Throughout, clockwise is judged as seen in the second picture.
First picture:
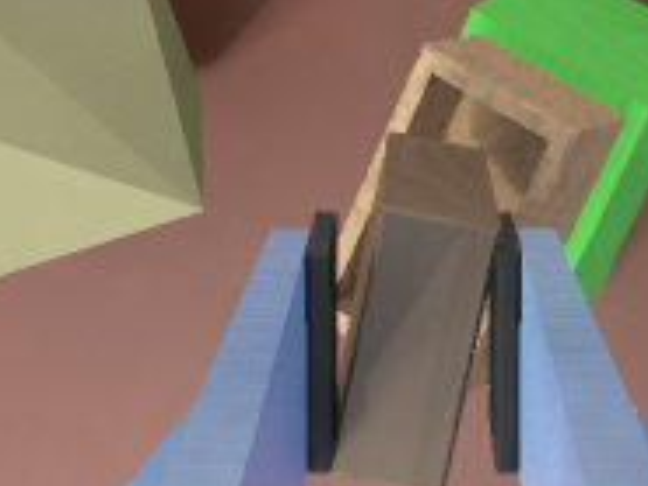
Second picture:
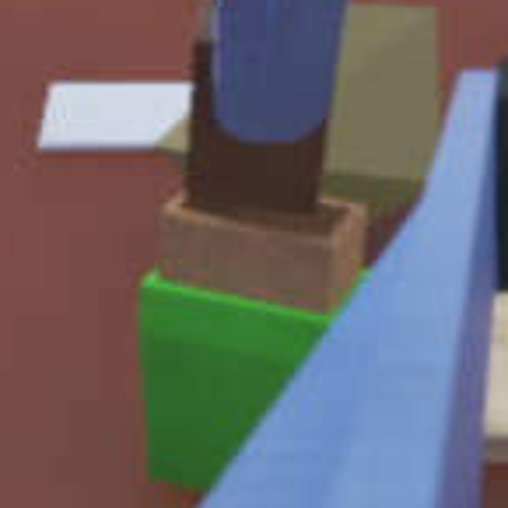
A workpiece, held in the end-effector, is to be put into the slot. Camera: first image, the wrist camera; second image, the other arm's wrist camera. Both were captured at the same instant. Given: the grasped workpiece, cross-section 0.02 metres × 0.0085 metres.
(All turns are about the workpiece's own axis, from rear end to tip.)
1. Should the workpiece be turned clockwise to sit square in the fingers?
No
